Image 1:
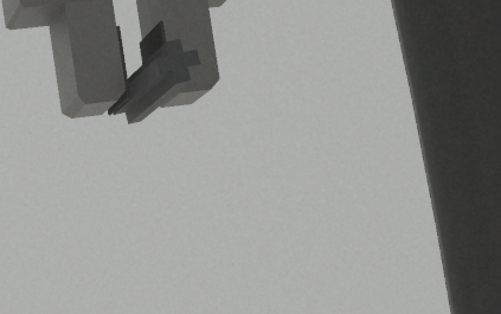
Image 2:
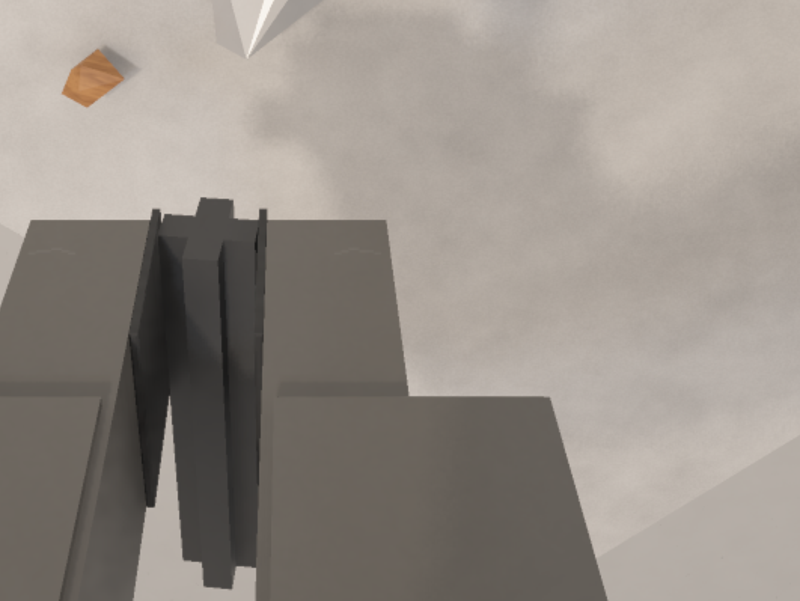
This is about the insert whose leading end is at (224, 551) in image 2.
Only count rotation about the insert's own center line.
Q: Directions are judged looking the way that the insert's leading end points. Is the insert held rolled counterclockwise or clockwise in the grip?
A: Clockwise
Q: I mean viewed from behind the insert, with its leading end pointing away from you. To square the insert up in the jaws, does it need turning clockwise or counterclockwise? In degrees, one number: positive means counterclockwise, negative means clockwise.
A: 6
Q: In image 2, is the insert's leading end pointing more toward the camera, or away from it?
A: Away
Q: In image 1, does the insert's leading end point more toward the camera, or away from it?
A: Toward
